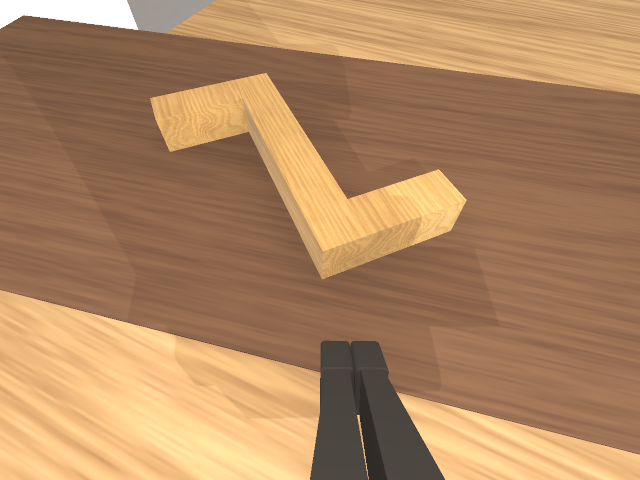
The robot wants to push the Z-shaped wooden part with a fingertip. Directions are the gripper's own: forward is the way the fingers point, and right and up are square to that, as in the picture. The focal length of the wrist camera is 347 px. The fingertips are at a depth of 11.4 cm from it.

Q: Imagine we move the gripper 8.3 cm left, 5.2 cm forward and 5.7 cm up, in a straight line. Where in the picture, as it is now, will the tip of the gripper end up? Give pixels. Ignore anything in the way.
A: (158, 180)

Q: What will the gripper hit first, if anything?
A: Nothing

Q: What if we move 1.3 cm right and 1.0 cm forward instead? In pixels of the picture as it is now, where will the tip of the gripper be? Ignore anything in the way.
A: (382, 346)
